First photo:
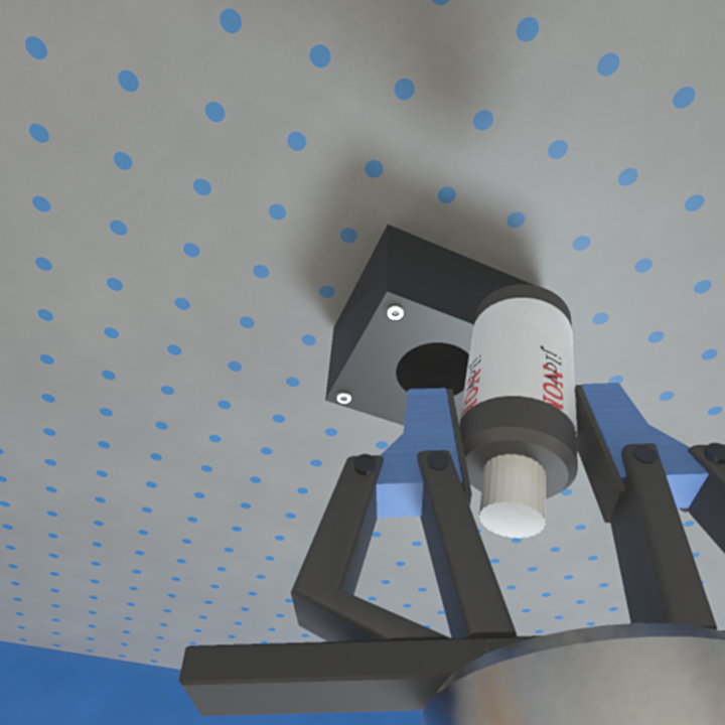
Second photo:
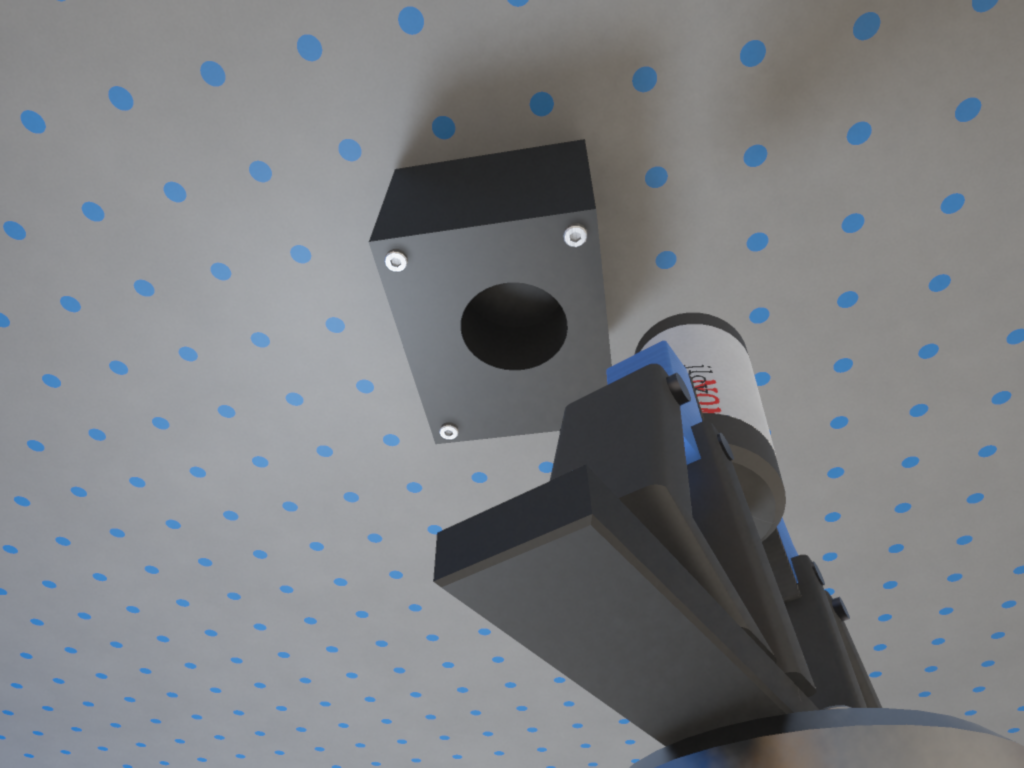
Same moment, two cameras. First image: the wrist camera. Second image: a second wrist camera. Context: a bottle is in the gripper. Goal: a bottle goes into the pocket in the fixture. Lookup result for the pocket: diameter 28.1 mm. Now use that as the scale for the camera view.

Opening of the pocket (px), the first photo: (435, 372)
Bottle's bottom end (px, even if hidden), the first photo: (522, 318)
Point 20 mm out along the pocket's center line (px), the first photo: (439, 414)
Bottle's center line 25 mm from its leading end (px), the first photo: (519, 378)
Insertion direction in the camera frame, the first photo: [0.04, -0.67, 0.74]
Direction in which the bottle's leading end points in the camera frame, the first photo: [0.23, -0.68, 0.70]
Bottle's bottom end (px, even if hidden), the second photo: (689, 358)
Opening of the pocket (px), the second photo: (514, 328)
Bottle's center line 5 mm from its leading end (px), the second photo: (690, 369)
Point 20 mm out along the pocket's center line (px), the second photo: (512, 377)
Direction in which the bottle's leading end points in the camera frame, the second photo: [0.15, -0.51, 0.84]
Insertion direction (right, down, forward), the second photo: [0.02, -0.64, 0.77]
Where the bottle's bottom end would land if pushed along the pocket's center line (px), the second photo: (678, 321)
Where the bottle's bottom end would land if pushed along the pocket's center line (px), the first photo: (513, 286)
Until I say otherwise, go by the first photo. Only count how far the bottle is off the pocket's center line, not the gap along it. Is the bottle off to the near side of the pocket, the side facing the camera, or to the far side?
near
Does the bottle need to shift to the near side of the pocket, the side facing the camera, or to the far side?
far
